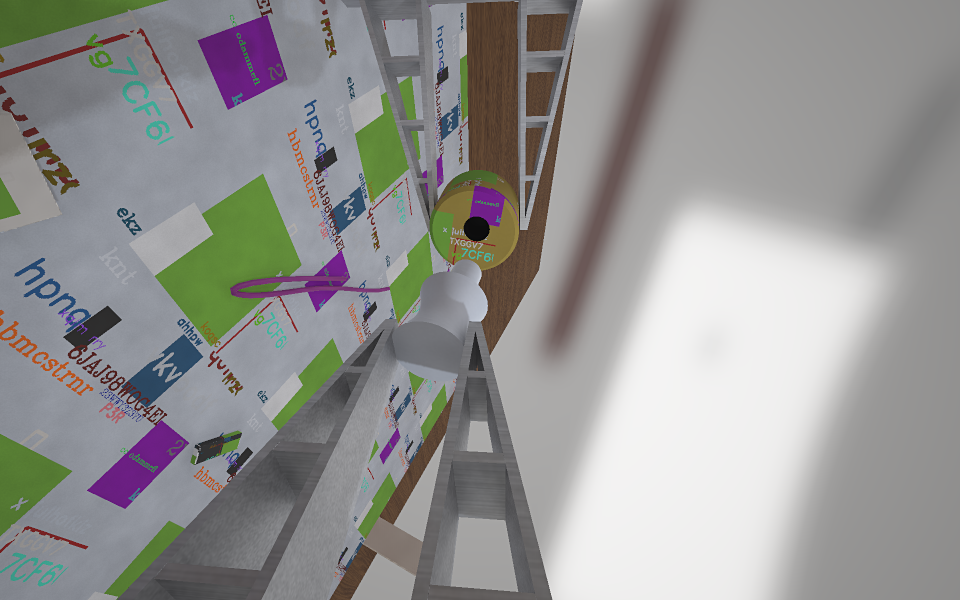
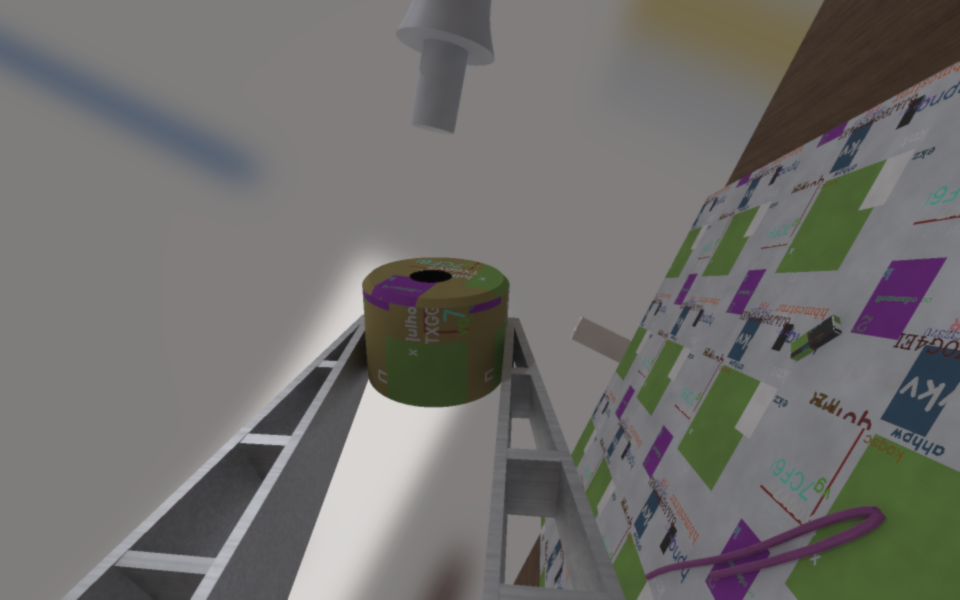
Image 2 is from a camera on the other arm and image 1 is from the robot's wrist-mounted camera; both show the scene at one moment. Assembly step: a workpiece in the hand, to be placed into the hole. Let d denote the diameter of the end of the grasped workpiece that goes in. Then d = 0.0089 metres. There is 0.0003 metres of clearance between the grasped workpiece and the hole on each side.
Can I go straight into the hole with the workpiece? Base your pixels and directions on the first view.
No. Swing the workpiece's rear end 7 deg to the right and 9 deg toward the viewer, pivoting on its tip. Move the workpiece 1.8 mm toward the viewer. Then guide it straight in.

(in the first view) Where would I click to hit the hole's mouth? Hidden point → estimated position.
(476, 229)

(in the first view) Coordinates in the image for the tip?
(467, 271)

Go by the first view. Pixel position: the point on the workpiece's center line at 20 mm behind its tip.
(448, 312)

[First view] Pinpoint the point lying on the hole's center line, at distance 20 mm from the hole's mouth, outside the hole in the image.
(471, 251)

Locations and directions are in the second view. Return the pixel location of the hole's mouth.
(430, 276)

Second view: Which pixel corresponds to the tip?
(432, 129)

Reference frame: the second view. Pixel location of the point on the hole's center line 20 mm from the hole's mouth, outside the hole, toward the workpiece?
(430, 183)

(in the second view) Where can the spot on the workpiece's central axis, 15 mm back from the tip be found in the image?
(446, 48)

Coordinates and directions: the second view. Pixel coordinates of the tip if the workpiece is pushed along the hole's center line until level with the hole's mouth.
(433, 273)

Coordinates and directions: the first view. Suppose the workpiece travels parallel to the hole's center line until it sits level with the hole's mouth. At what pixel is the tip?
(476, 233)
